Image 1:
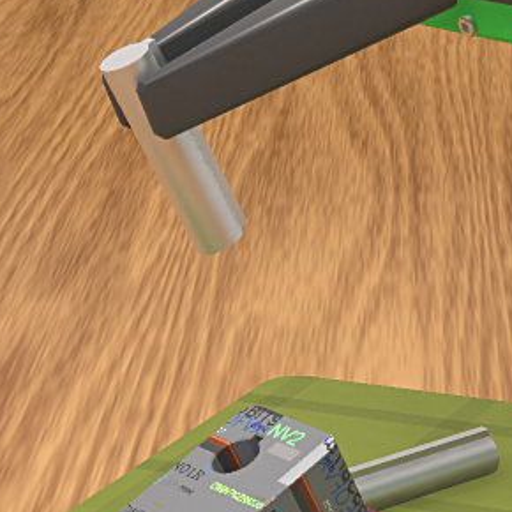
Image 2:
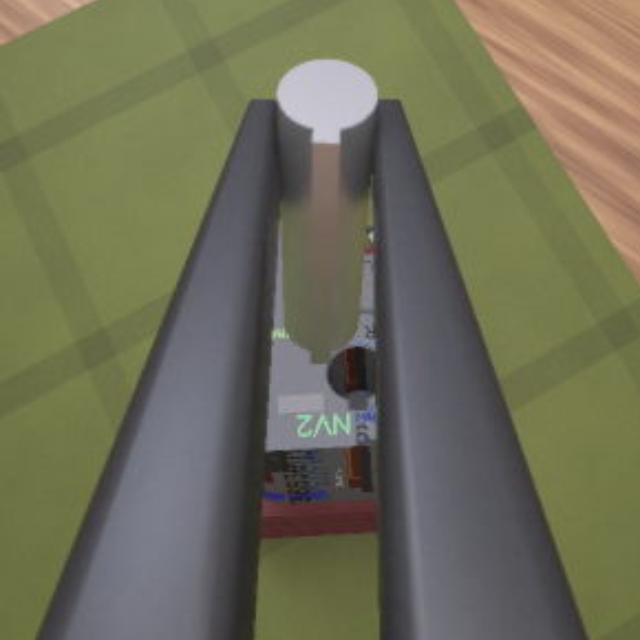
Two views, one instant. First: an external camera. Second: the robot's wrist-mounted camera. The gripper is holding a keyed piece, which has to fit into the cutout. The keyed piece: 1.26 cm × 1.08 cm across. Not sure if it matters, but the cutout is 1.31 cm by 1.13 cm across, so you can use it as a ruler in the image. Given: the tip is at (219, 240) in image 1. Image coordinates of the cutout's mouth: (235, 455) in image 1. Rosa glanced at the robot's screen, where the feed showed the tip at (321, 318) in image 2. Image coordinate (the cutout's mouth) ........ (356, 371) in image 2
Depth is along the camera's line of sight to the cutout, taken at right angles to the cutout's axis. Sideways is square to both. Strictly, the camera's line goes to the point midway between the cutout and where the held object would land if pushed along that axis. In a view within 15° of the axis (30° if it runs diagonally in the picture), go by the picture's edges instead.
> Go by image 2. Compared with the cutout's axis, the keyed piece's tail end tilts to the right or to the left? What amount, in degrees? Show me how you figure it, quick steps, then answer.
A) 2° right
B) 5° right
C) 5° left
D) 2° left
Tip at (321, 318)
30 mm back along its center line: (325, 186)
If it were straight, that would be at (304, 185)
The difference has a component of 20.3 px to the right
At about 8.35 px/mm, that's 20.3 / 8.35 = 2.4 mm
Its tail end leans asin(2.4 / 30) = 5° that way, so its tip points to the left
=> B

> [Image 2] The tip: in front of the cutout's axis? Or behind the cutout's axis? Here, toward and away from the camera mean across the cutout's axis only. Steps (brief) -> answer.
Image 2: tip at (321, 318), cutout at (356, 371)
Image 1: tip at (219, 240), cutout at (235, 455)
Let g be the gap along the axis, d the offset away from image 2's camera, and s the offset to the right in image 2
s ≈ -4.9 mm
In image 2 it looks 7.7 mm out along the axis: 0.48 g + 0.88 d + 0.02 s = 7.7
In image 1 it looks 42.4 mm out along the axis: 0.84 g - 0.25 d + 0.48 s = 42.4
Solving: g = 48.1 mm, d = -17.4 mm
=> In front

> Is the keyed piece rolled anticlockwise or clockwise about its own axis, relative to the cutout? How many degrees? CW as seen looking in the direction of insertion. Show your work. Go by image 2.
Across its tip, its midline runs from (283, 318) to (358, 319)
Matched to the cutout, that would run from (283, 319) to (358, 318)
So it's rolled about 2° clockwise
=> Clockwise, 2°

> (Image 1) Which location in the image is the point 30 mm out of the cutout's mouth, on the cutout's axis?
(182, 350)

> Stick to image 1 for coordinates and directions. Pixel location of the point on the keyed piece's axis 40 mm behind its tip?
(136, 80)

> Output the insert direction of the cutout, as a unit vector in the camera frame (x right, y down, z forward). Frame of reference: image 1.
[0.29, 0.77, 0.57]

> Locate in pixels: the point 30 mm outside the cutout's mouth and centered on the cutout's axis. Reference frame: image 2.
(349, 284)

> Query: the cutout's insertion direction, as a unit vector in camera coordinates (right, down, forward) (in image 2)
[0.04, 0.69, 0.72]

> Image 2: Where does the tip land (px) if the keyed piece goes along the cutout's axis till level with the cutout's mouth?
(339, 461)

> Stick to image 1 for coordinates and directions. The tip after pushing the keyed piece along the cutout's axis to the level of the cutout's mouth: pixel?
(301, 412)
